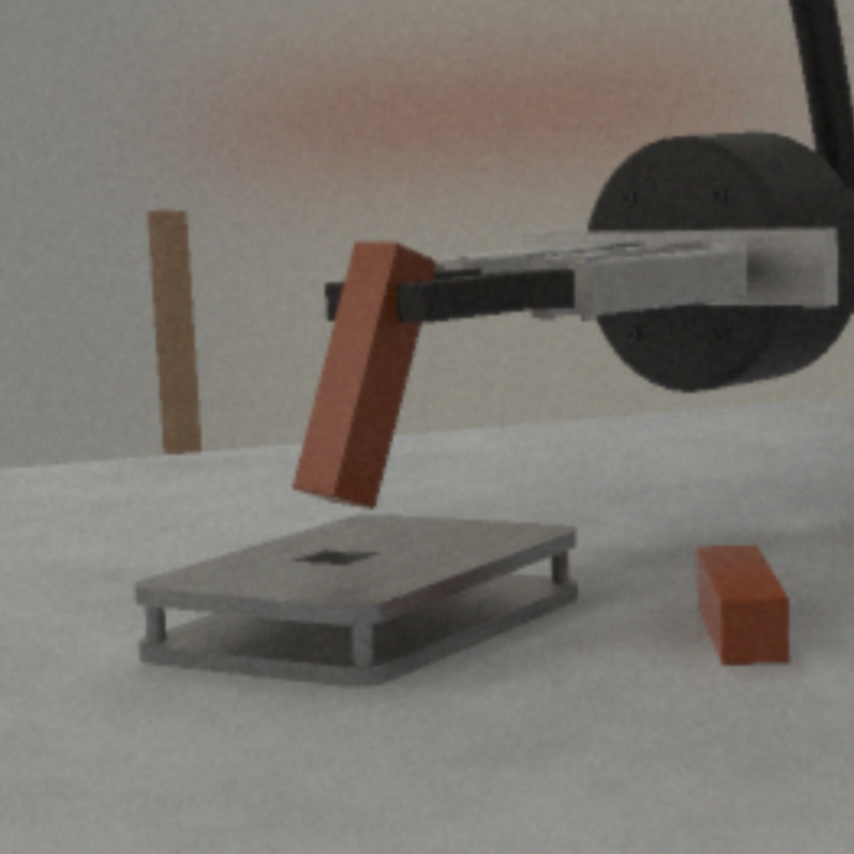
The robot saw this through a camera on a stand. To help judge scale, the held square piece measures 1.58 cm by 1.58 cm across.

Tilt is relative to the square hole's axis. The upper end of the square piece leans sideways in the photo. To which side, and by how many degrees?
Right, 17°
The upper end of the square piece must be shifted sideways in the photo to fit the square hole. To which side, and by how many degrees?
Left, 17°
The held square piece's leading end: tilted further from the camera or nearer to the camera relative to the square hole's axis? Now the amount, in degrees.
Nearer, 14°
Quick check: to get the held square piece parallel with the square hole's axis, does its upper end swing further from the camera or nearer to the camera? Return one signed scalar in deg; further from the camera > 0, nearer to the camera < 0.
-14
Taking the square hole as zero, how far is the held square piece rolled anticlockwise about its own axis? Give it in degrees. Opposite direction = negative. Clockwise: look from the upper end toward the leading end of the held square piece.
-13
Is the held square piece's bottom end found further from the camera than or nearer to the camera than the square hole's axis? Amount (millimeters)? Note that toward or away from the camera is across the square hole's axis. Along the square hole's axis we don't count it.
Unclear from this view: somewhere between 5 mm nearer and 15 mm further. I'd look again from closer, or from another side.
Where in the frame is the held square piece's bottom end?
[333, 499]
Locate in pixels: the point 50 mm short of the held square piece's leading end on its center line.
[379, 315]
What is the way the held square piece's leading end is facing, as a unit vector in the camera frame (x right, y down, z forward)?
[-0.25, 0.97, -0.08]
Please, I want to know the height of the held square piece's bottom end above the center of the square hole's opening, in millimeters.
15 mm
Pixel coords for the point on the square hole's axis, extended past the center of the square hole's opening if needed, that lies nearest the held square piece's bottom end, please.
[333, 499]
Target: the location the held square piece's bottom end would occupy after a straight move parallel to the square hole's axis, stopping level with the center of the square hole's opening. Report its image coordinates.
[336, 557]
